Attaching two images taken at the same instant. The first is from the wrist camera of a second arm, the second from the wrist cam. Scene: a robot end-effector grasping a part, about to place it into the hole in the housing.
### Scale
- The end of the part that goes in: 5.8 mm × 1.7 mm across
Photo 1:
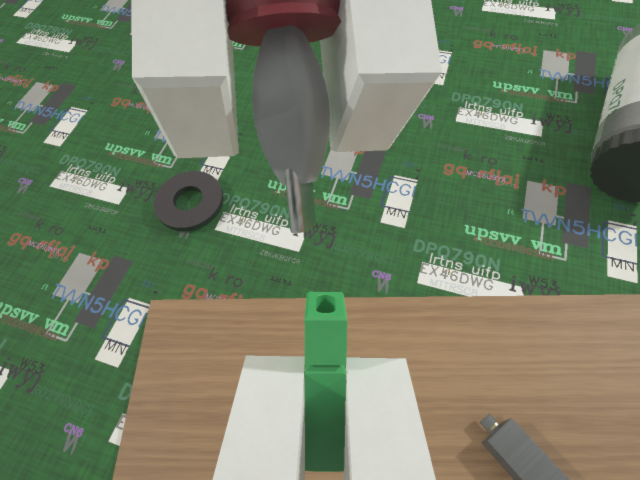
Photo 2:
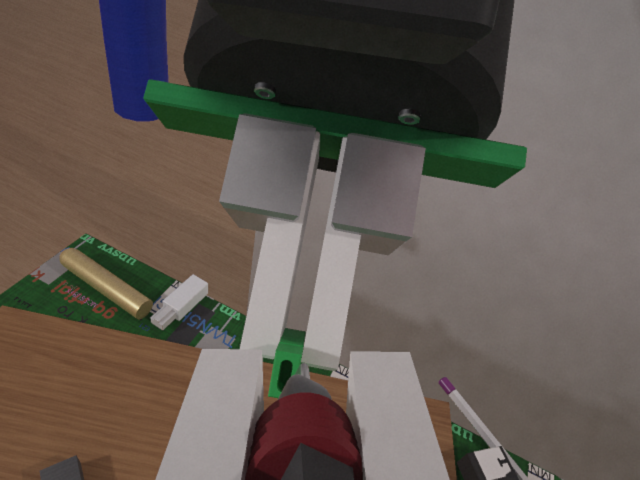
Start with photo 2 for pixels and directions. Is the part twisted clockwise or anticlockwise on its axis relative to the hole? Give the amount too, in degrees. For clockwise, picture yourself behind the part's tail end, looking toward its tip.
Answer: 18 deg clockwise

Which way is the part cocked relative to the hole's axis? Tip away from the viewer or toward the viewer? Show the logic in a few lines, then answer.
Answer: If it were straight, the part would be seen about 18° from end-on
It's seen about 21° from end-on
Its tail end leans 21 - 18 = 3° away from the viewer, so its tip points toward the viewer
Answer: Toward

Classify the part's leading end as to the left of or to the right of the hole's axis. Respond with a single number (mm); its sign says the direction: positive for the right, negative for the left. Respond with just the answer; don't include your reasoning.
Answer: +2.5

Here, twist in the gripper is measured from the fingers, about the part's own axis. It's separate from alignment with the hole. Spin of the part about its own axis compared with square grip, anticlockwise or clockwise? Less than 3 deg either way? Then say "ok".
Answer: Clockwise

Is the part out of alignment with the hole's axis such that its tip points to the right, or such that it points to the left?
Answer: Left

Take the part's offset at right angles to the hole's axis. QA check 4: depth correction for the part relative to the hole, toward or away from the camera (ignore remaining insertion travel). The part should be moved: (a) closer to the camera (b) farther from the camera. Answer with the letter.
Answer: b

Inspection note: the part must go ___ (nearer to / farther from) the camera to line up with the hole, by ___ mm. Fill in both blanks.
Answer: Farther from, 3.9 mm

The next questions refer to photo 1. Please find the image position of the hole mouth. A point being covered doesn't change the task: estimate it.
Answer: [325, 303]

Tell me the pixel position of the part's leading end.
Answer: [303, 228]

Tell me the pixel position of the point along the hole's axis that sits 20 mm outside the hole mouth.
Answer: [326, 153]

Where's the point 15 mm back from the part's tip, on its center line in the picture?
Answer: [291, 100]

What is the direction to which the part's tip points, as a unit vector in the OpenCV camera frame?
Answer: [0.09, 0.98, 0.20]

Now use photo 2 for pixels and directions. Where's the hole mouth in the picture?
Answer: [284, 376]

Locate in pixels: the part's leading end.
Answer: [298, 377]

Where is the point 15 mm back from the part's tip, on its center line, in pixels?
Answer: [301, 417]

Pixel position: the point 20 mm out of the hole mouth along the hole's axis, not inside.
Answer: [273, 416]

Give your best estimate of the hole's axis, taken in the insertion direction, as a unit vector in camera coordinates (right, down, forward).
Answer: [0.02, 0.00, 1.00]

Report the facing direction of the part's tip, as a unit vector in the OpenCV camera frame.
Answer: [-0.06, -0.06, 1.00]

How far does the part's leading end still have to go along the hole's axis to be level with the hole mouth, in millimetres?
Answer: 11.1 mm

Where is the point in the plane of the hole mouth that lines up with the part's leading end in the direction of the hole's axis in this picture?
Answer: [301, 360]

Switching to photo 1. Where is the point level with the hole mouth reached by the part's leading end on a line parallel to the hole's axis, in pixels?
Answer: [304, 314]

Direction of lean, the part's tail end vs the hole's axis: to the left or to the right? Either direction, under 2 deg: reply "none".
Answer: Left

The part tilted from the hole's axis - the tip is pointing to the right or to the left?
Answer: Right
